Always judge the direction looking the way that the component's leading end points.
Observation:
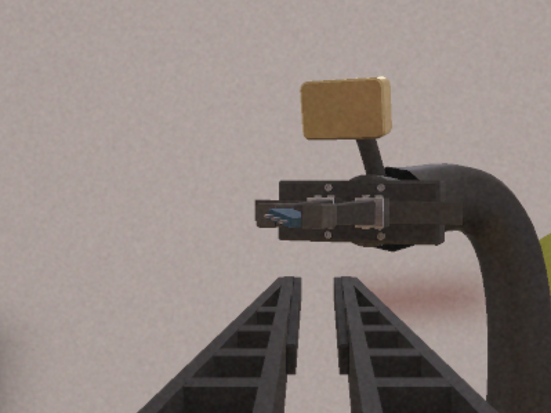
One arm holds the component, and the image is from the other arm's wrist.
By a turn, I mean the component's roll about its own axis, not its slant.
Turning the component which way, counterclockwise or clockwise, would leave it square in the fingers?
clockwise

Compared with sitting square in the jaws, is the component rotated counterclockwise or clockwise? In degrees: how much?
counterclockwise, 19.6°
